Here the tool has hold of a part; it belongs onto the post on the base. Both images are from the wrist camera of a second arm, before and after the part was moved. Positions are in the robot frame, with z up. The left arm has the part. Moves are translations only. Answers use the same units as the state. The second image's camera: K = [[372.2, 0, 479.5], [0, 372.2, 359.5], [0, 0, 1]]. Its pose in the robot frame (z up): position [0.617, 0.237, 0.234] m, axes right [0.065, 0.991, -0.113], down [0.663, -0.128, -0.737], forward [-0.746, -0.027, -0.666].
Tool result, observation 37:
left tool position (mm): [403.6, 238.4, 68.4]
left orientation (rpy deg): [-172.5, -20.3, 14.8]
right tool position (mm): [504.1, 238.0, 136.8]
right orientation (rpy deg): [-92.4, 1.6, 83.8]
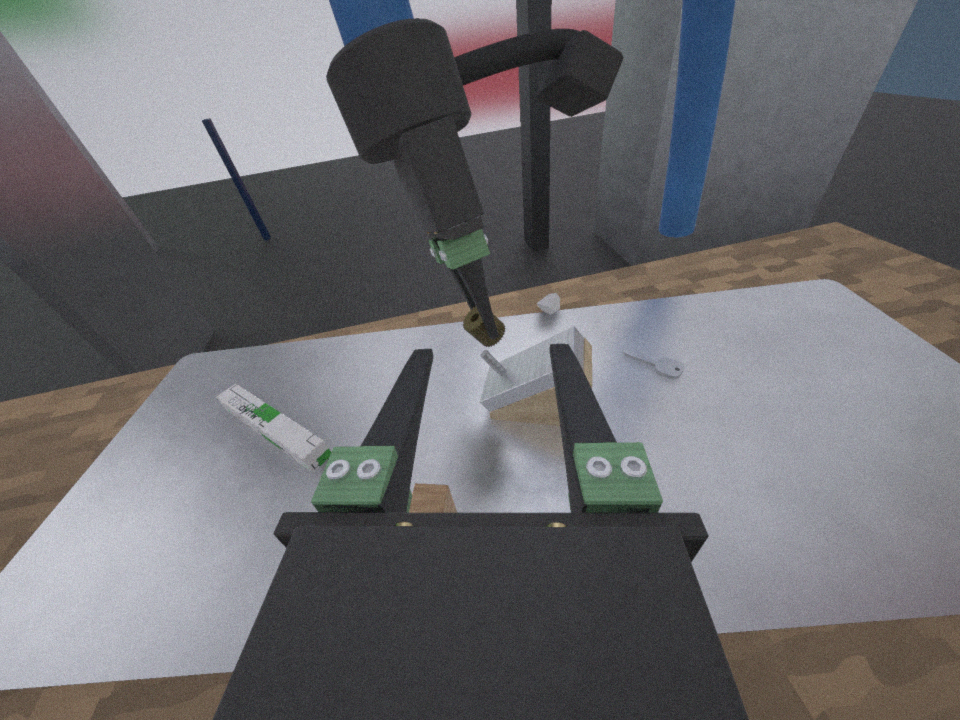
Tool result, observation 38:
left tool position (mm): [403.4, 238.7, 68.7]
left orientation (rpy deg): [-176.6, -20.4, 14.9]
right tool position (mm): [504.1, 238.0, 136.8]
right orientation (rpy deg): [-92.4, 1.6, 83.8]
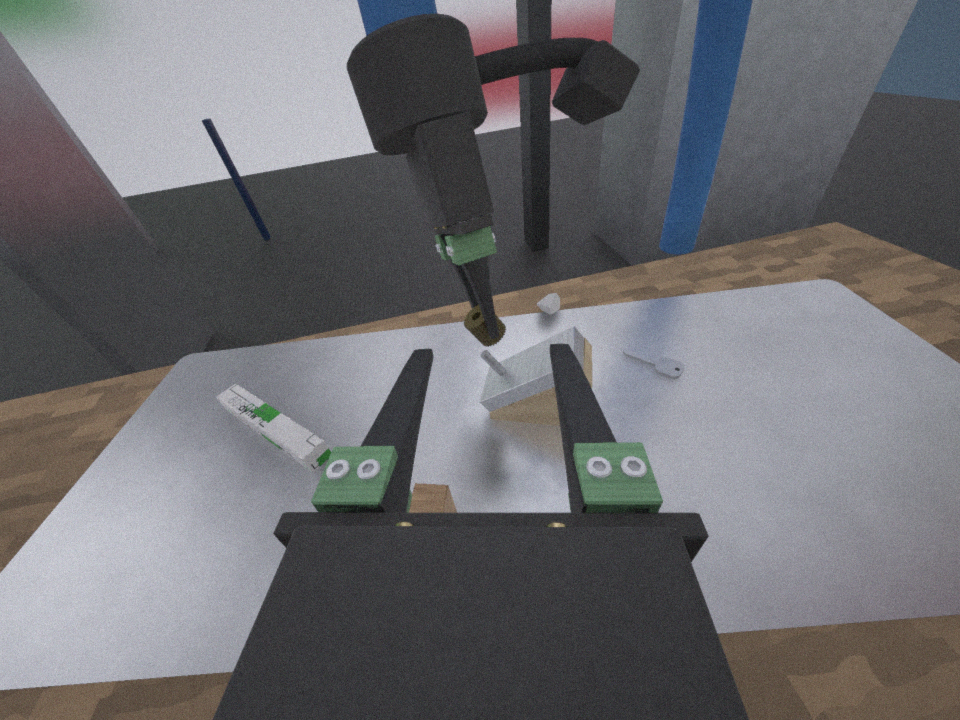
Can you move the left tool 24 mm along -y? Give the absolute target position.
[403.4, 214.7, 68.7]
